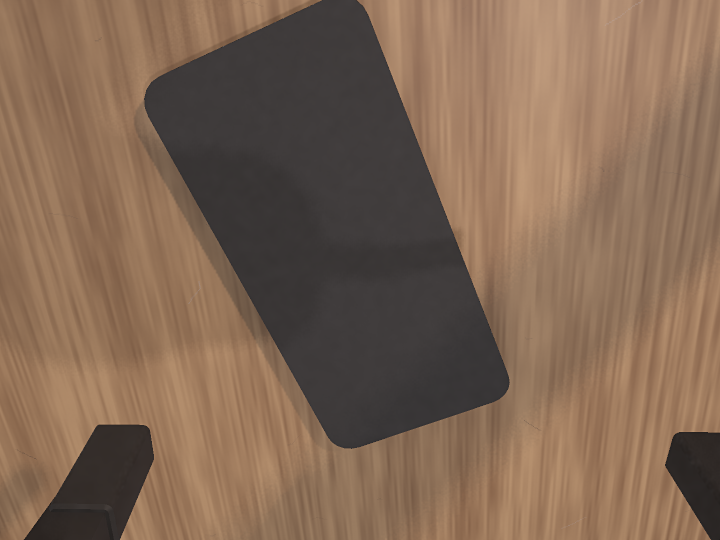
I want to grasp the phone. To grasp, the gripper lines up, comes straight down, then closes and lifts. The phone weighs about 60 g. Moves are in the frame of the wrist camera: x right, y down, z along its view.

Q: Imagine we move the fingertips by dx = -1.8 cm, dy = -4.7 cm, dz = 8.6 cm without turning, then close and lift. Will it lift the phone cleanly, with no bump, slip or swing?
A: Yes

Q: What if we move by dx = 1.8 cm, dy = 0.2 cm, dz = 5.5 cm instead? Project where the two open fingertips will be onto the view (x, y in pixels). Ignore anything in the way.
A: [291, 391] and [631, 395]

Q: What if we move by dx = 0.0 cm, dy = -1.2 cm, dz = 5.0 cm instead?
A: [218, 339] and [570, 344]
